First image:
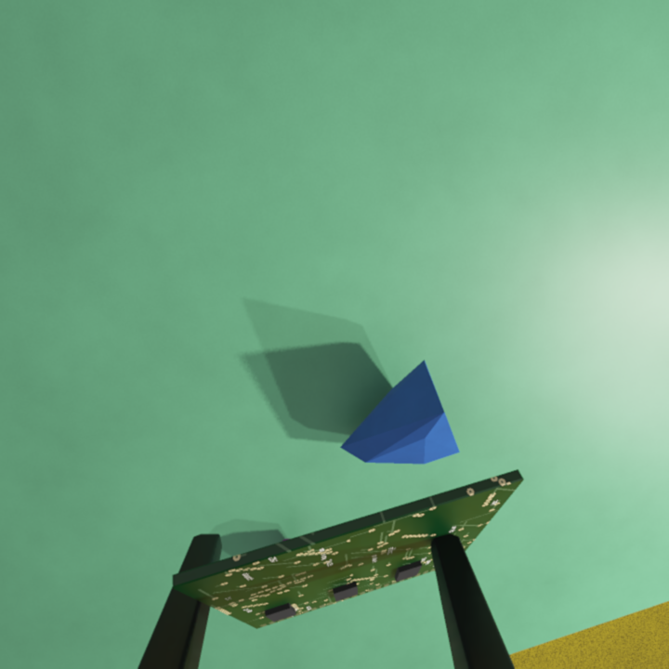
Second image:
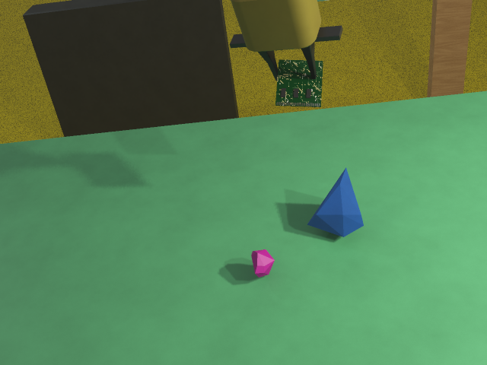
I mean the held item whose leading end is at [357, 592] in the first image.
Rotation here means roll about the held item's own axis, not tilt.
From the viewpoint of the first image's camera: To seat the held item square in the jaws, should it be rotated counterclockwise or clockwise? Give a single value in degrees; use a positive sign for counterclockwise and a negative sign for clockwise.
-15
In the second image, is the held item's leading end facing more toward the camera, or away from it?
toward
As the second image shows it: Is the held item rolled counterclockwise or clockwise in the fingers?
clockwise
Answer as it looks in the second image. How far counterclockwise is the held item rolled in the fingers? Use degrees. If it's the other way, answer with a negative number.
-15
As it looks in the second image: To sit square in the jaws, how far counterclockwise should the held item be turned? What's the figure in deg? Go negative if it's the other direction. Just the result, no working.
15
